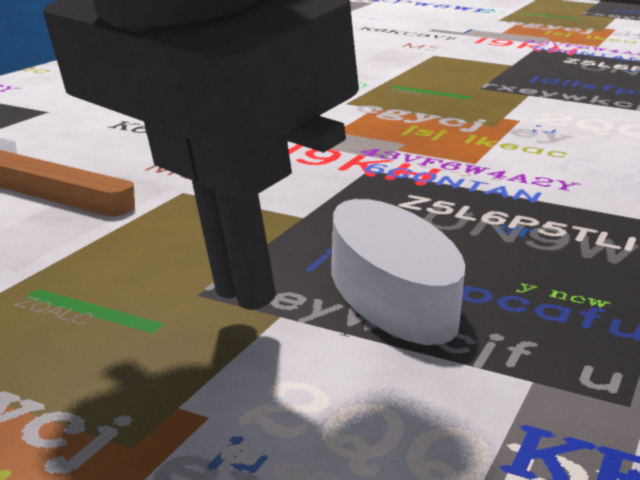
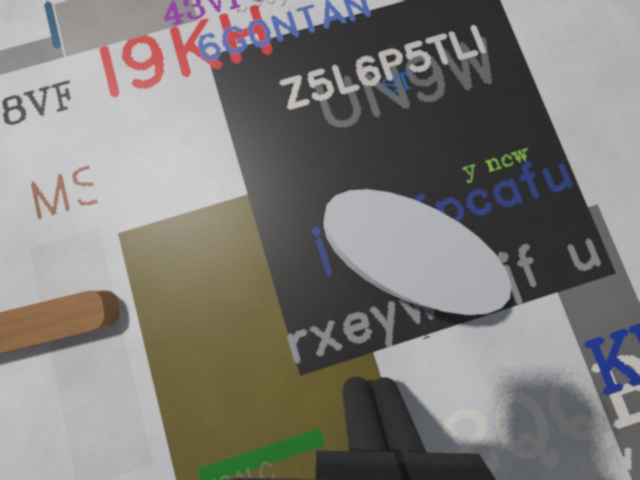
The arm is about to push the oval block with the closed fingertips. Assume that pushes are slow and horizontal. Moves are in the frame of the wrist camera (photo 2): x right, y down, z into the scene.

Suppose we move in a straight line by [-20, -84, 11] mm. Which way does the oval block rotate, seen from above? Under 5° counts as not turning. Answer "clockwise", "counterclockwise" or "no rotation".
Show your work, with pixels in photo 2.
The push goes from [370, 392] to [323, 200].
In photo 2, it goes mostly up.
The center of mass is at [409, 253].
The push's line passes left of the center of mass.
Pushing up, left of the center of mass, turns it clockwise.
Answer: clockwise

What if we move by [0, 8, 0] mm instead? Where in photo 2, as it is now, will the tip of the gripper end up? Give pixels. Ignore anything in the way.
[370, 409]

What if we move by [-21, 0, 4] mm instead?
[321, 388]

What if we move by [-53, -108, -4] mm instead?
[245, 140]
